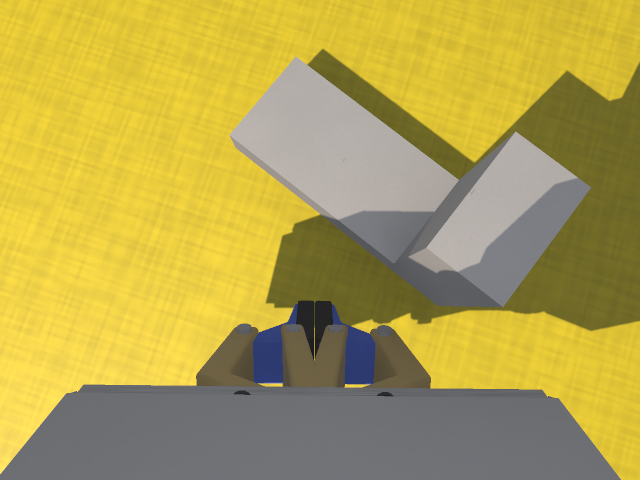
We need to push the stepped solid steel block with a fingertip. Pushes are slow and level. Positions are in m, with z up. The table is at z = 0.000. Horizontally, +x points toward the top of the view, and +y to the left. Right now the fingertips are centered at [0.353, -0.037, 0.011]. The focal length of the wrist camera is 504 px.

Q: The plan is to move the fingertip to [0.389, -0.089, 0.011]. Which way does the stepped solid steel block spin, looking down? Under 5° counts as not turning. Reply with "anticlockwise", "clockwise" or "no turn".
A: anticlockwise
